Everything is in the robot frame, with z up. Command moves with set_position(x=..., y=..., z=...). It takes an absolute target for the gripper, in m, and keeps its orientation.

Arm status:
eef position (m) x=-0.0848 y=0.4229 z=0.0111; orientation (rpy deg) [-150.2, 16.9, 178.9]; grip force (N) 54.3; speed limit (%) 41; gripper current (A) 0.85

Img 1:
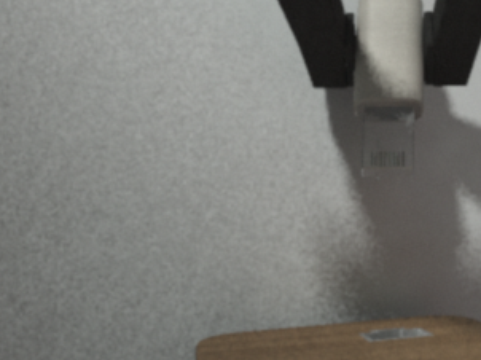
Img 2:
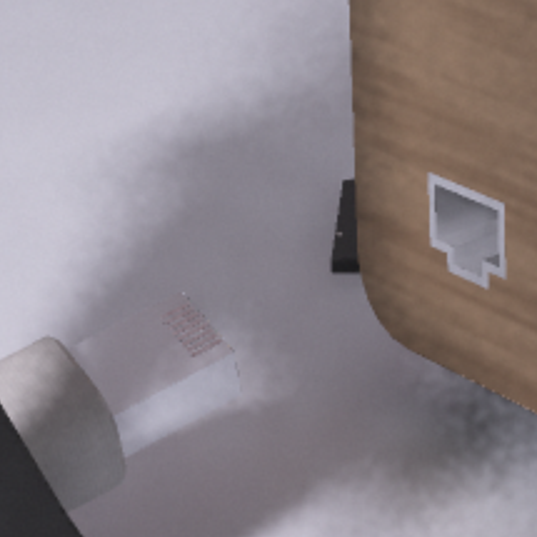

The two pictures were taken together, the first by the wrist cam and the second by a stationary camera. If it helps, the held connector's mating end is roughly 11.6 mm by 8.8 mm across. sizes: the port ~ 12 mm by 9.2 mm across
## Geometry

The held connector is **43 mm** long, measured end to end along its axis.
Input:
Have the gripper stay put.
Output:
set_position(x=-0.0848, y=0.4229, z=0.0111)
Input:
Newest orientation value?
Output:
[-150.2, 16.9, 178.9]
